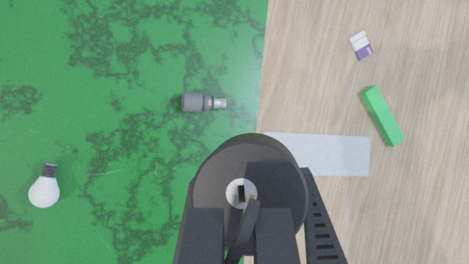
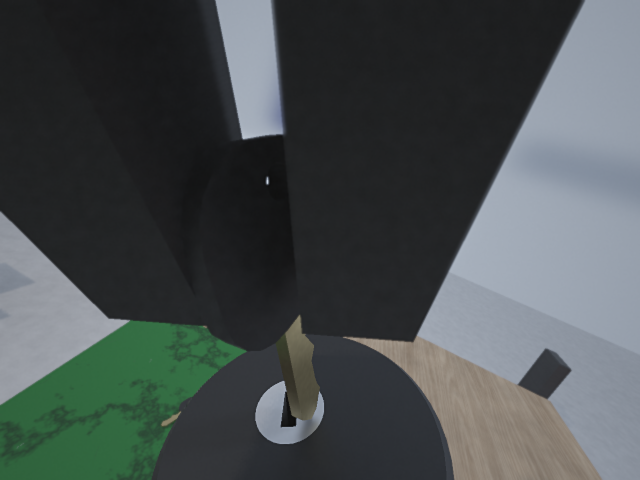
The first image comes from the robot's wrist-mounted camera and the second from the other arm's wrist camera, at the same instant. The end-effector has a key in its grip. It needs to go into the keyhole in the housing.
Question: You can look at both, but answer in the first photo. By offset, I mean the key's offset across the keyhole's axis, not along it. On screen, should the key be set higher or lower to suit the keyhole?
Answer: higher
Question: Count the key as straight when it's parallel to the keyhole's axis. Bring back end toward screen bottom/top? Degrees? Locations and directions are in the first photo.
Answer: Toward screen top, 6°
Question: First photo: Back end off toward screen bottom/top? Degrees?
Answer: Toward screen bottom, 6°
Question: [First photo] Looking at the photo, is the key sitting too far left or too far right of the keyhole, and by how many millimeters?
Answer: Too far right, 3.6 mm
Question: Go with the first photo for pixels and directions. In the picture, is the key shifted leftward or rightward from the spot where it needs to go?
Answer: It's shifted rightward.
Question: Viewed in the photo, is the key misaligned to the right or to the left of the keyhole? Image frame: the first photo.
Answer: Right
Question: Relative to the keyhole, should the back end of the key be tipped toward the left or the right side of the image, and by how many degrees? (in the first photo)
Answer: Toward the right side, 3 degrees
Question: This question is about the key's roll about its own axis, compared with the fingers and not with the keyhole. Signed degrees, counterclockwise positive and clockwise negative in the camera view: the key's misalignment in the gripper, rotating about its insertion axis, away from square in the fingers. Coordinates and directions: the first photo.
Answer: -22°
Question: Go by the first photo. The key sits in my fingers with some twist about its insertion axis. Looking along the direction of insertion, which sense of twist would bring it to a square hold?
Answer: Counterclockwise
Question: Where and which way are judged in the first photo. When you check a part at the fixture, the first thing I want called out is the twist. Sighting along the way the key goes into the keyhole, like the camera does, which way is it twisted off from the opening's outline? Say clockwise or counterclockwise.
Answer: clockwise
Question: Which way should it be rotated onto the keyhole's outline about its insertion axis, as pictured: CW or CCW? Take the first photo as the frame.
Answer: CCW
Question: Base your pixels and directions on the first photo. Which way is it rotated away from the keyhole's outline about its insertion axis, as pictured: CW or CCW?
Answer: CW
